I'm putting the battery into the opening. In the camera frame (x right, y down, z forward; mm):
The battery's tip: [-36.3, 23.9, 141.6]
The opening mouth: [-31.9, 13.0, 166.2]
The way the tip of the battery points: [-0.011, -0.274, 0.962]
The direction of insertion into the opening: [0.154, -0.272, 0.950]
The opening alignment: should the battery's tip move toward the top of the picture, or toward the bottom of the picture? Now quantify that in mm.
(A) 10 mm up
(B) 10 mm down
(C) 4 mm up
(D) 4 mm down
C
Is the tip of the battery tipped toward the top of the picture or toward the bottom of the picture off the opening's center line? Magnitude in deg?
0 degrees
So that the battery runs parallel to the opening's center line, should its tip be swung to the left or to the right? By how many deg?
right, 10 degrees
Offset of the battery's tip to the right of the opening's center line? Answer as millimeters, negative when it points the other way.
0
